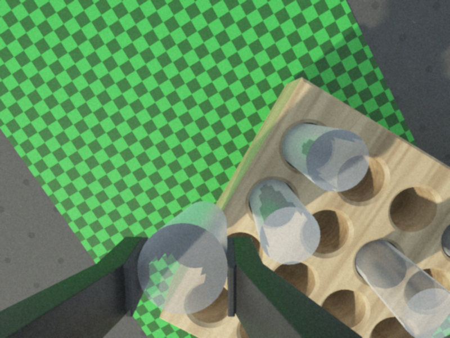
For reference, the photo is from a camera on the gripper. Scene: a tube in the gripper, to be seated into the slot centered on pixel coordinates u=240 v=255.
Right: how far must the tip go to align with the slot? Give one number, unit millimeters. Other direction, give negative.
21

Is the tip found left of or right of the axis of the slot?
left

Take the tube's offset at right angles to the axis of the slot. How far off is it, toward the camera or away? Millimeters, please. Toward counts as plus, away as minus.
+21 mm

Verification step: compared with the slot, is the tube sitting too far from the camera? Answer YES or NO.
NO

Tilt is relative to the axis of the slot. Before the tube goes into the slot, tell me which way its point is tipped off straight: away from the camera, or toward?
Away

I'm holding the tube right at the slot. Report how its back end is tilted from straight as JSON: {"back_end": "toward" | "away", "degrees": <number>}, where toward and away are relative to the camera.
{"back_end": "toward", "degrees": 11.8}
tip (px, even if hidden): [203, 223]
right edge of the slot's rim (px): [263, 255]
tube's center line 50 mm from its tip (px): [195, 240]
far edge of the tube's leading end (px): [203, 244]
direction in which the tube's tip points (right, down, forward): [0.00, 0.03, 1.00]
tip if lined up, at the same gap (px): [240, 259]
